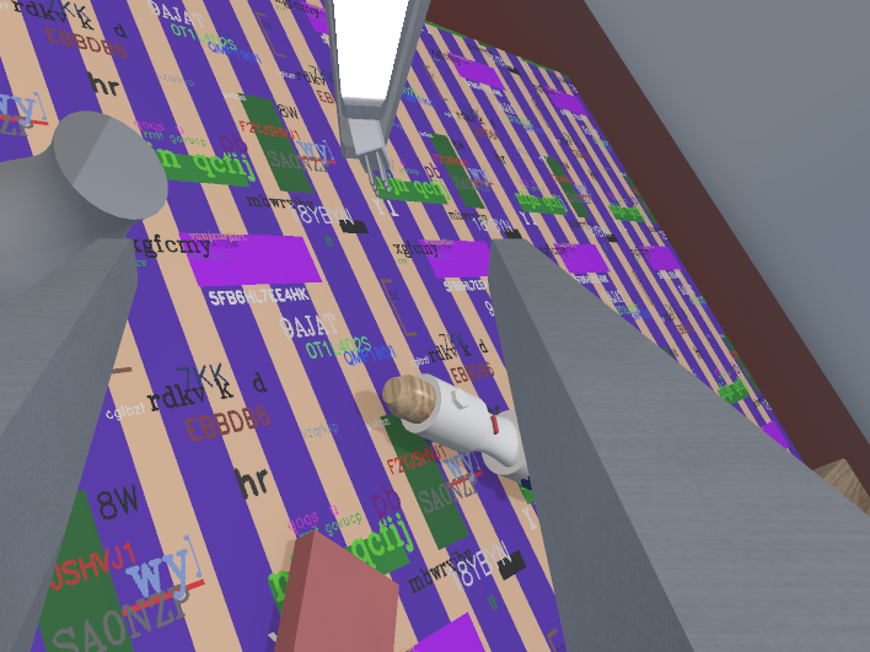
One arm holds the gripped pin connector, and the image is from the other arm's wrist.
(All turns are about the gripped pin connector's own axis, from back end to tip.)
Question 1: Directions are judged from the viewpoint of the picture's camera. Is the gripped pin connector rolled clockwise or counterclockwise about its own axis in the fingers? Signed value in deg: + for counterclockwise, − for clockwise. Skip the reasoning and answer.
16
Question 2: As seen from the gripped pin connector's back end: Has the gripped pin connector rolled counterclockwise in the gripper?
no
